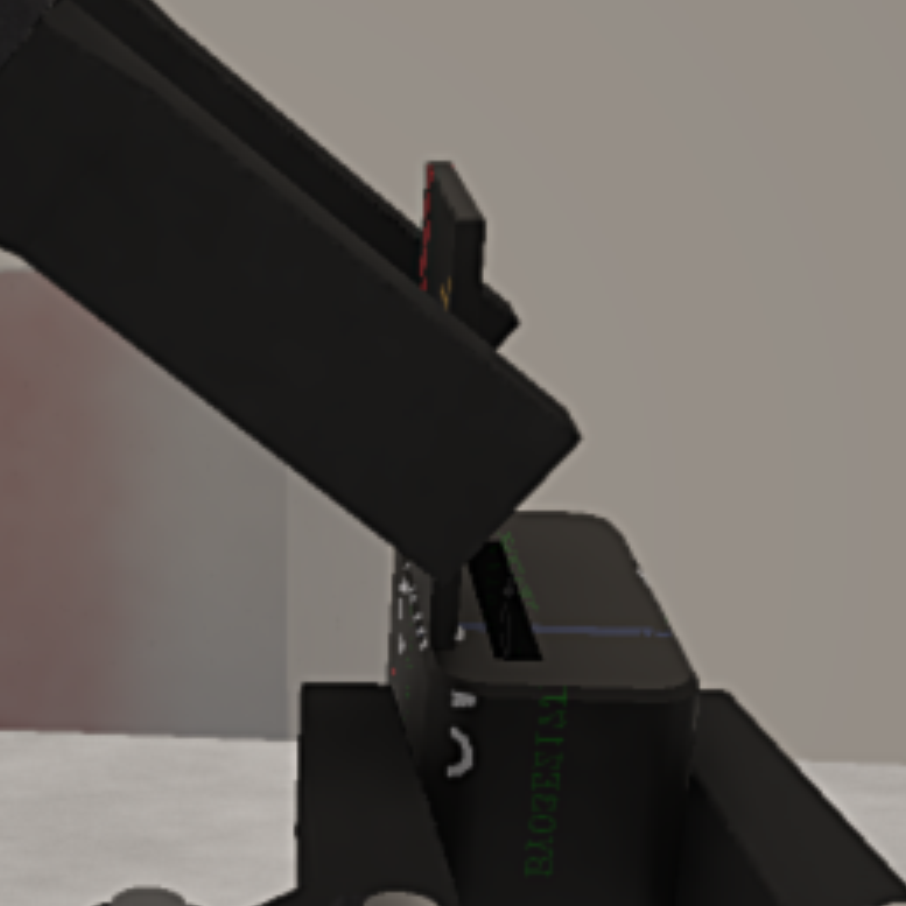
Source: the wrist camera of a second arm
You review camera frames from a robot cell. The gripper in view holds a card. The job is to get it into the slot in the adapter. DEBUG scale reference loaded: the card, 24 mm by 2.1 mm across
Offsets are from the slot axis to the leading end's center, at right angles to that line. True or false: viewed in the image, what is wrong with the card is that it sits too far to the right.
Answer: False
